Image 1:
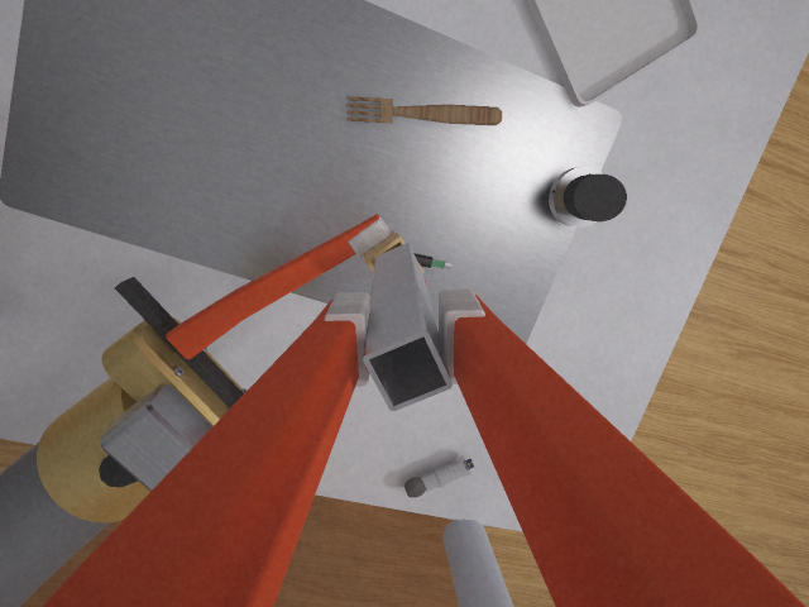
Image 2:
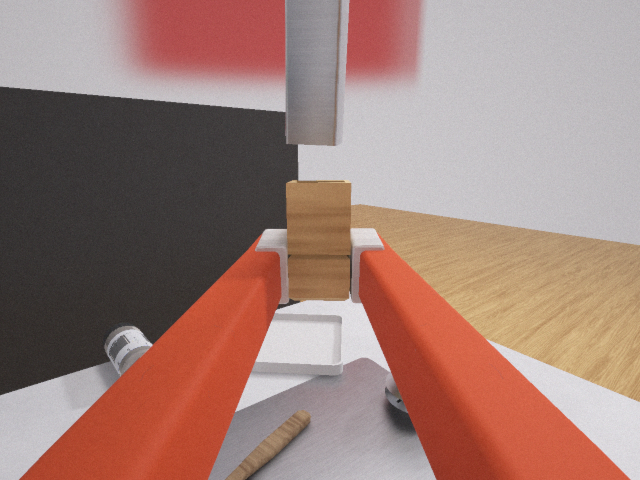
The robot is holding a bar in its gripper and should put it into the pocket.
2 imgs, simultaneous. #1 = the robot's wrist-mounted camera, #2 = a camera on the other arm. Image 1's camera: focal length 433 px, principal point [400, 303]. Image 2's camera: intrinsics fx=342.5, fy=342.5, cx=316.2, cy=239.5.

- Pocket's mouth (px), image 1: [395, 266]
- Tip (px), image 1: [399, 266]
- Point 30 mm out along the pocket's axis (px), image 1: [403, 279]
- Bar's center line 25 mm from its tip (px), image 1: [400, 285]
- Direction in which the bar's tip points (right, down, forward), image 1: [-0.02, -0.34, 0.94]
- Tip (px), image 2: [315, 143]
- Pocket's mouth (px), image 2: [319, 181]
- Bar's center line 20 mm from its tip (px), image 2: [317, 71]
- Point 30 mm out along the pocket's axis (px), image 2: [319, 77]
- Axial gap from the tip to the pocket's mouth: 11.5 mm
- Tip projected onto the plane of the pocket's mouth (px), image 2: [315, 181]
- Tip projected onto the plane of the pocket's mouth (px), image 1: [396, 262]
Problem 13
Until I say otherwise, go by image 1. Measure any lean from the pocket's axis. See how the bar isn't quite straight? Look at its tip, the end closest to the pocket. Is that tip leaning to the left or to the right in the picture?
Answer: Right
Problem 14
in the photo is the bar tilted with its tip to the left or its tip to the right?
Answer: right
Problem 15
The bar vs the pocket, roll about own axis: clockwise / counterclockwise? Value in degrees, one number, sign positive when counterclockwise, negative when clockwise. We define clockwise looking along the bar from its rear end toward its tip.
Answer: -9
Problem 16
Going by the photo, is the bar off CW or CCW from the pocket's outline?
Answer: It's off 9° CW.
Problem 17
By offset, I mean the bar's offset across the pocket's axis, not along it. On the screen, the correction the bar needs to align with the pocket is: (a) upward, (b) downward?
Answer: (b) downward
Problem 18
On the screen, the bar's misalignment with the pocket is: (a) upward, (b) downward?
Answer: (a) upward
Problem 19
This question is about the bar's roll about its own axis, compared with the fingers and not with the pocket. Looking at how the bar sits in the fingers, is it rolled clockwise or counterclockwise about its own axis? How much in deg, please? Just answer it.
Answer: Counterclockwise, 23°
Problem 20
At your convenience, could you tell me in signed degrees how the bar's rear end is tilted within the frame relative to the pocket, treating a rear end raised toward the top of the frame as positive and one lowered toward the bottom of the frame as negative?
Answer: -6°
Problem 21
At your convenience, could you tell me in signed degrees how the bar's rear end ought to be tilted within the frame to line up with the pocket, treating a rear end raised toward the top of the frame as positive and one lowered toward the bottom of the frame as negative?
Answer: +6°
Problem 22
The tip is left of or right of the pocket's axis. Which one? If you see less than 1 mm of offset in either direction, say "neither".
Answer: neither
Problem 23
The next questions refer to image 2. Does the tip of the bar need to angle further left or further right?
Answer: Further right
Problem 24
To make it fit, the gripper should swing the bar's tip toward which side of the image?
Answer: Right
